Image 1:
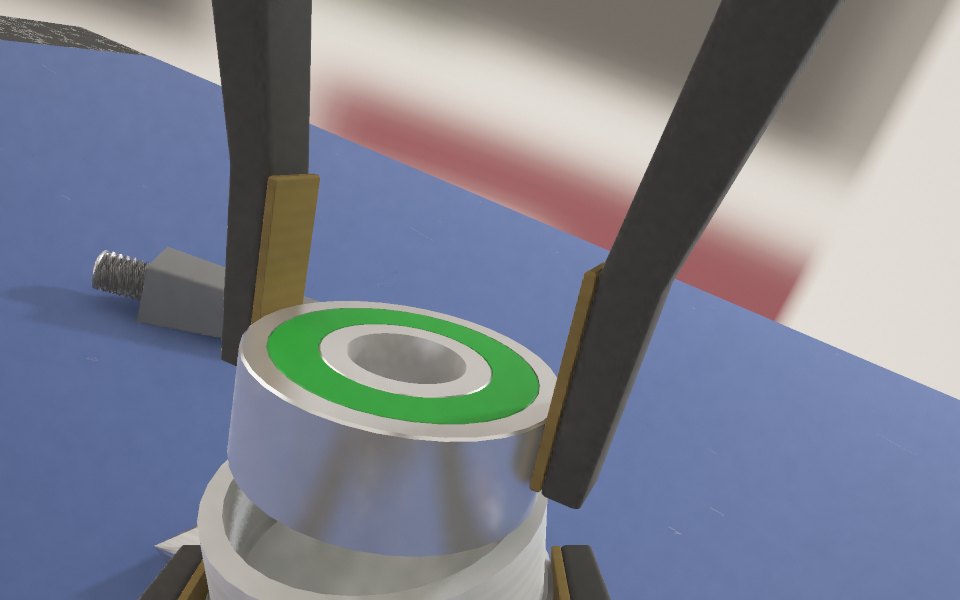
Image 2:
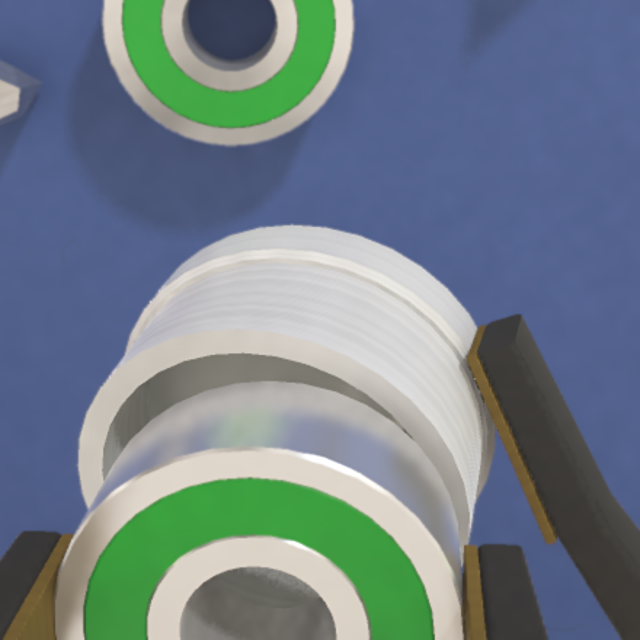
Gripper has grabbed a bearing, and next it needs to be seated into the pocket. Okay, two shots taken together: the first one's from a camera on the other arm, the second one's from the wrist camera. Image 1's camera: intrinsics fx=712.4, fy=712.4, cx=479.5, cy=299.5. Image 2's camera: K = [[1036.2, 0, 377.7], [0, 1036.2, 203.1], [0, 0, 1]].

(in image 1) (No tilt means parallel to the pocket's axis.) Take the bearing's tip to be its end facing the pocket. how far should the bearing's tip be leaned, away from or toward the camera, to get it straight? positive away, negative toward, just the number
+2.9°
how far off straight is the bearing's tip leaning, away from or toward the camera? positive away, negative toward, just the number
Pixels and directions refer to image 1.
-2.9°
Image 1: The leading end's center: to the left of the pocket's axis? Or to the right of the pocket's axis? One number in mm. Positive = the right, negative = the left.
2
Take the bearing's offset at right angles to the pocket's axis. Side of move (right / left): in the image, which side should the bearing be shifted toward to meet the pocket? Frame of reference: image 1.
Left
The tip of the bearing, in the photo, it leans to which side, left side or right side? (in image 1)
left
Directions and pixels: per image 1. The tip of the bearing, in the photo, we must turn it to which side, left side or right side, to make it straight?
right
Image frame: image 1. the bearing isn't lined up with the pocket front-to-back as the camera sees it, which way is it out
forward, toward the camera
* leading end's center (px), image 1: (388, 455)
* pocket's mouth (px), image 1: (377, 483)
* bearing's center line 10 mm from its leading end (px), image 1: (401, 388)
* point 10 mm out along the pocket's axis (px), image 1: (373, 422)
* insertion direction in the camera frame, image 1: [0.00, 0.93, 0.38]
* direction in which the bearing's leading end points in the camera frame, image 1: [-0.20, 0.94, 0.29]
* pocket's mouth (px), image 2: (268, 503)
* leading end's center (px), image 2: (276, 548)
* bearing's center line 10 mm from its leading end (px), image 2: (264, 605)
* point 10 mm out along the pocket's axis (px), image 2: (242, 564)
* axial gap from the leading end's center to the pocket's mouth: 6 mm
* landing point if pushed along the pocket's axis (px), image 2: (290, 512)
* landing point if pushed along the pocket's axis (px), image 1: (390, 492)
